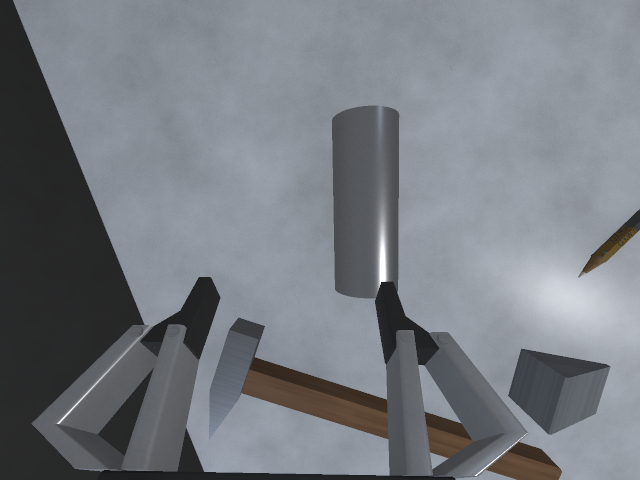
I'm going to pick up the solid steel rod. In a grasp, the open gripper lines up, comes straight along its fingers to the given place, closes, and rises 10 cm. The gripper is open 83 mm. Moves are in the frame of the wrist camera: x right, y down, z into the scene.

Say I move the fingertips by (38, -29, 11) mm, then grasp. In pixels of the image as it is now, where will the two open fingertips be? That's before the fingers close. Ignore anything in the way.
(291, 231) and (440, 235)

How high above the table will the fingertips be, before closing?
42 mm

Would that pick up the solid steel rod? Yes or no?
No
